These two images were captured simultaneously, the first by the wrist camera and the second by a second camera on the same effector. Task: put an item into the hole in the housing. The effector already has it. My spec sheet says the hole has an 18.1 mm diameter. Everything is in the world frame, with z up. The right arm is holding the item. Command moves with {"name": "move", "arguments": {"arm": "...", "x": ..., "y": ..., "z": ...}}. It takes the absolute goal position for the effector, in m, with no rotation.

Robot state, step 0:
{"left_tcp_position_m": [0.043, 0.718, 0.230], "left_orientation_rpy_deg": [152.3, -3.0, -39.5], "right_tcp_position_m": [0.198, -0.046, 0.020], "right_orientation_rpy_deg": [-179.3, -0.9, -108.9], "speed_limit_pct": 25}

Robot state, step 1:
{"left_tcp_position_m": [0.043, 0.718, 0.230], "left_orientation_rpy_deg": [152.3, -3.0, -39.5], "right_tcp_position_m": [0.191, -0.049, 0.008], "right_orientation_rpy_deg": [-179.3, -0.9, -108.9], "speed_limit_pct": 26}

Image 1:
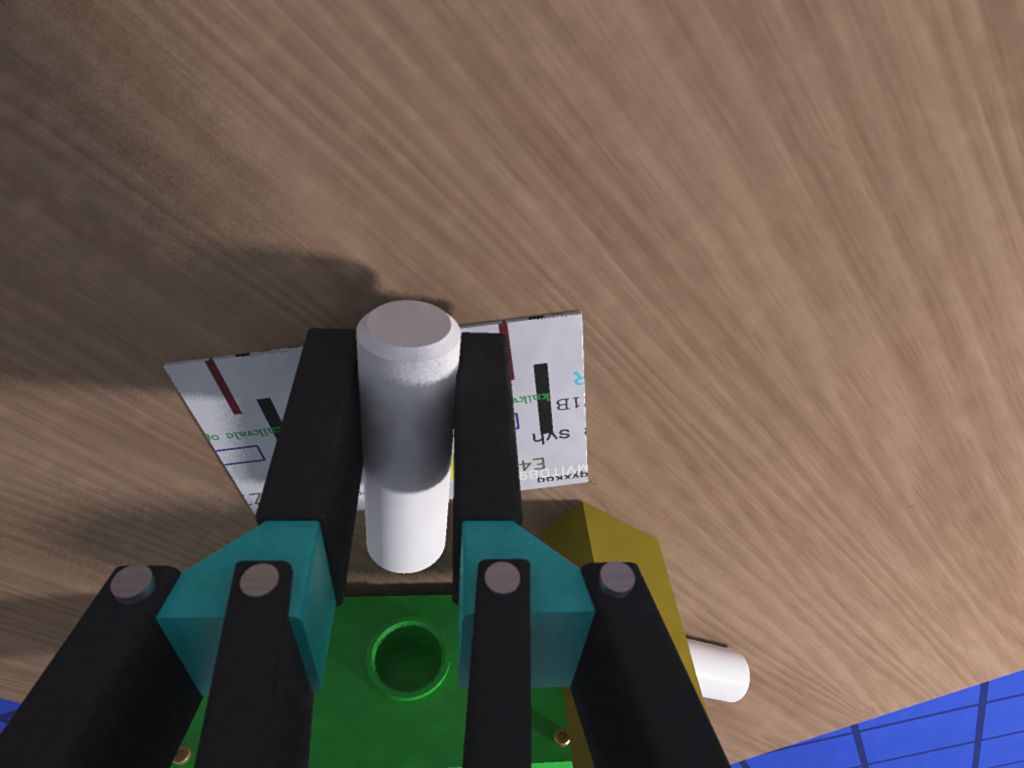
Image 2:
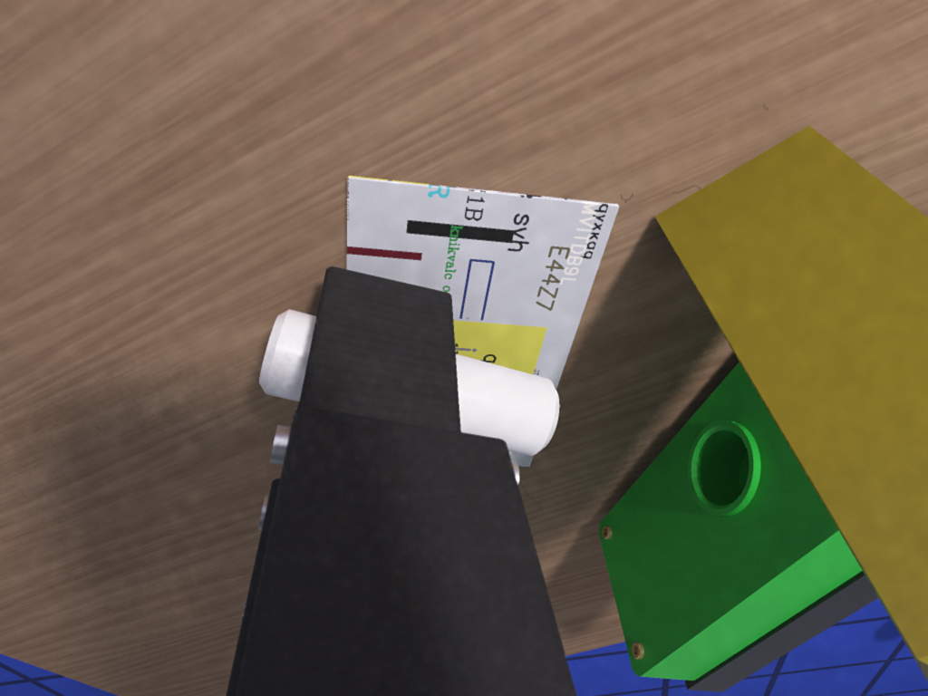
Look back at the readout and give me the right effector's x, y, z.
[0.191, -0.049, 0.008]
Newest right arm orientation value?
[-179.3, -0.9, -108.9]
